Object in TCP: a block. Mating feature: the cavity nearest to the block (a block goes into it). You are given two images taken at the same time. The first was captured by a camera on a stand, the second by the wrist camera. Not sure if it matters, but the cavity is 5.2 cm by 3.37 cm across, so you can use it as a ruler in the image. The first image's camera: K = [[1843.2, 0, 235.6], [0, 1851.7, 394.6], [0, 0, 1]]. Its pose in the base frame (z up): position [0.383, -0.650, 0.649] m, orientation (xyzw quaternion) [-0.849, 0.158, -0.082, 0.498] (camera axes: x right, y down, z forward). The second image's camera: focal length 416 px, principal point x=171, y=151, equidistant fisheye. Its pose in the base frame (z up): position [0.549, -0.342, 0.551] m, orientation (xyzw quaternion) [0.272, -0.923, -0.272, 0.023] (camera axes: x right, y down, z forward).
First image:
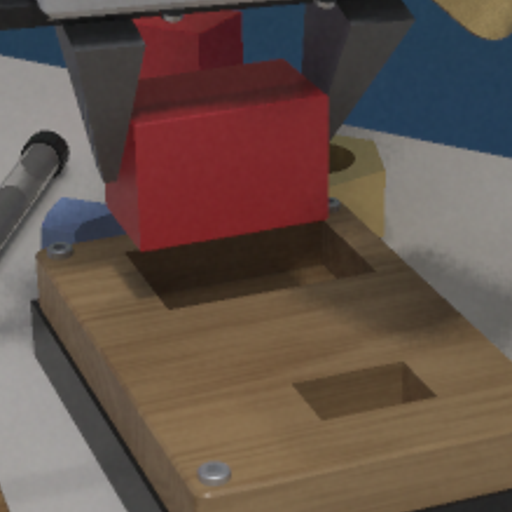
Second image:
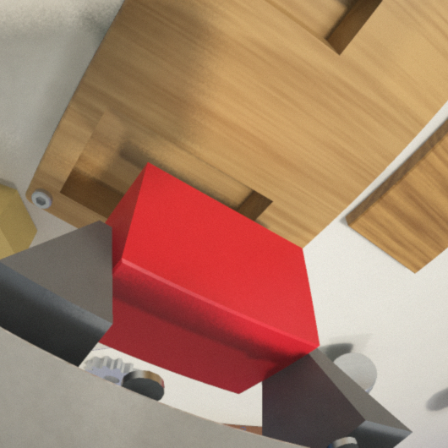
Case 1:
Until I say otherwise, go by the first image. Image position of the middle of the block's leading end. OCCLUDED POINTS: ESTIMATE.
x=215, y=214
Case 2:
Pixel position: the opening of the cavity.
x=248, y=261
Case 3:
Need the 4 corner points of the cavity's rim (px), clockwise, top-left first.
x=124, y=252, x=321, y=217, x=376, y=271, x=168, y=310
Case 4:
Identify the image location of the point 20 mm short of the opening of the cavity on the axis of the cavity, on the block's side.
x=247, y=184
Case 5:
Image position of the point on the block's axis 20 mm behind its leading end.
x=213, y=132
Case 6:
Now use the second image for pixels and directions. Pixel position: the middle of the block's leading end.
x=199, y=241
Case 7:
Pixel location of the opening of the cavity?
x=163, y=197
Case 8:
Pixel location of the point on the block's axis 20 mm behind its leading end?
x=195, y=304
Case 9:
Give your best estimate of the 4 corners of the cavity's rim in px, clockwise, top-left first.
x=108, y=105, x=273, y=201, x=206, y=268, x=59, y=192
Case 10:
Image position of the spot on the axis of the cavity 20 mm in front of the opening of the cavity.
x=153, y=247
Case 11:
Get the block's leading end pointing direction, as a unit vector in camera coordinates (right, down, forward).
[0.10, -0.51, 0.85]
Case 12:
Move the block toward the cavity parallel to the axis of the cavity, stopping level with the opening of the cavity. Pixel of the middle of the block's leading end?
x=202, y=201
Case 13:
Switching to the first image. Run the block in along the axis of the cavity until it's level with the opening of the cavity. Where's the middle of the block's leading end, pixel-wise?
x=217, y=277
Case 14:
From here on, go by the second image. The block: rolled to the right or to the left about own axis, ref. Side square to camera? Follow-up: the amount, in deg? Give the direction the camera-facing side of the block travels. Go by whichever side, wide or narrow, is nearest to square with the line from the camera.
31° right
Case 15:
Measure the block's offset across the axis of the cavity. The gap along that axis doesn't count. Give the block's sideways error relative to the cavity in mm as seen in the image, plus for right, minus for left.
+11.2 mm
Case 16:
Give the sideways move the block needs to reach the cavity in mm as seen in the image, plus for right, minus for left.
-11.2 mm
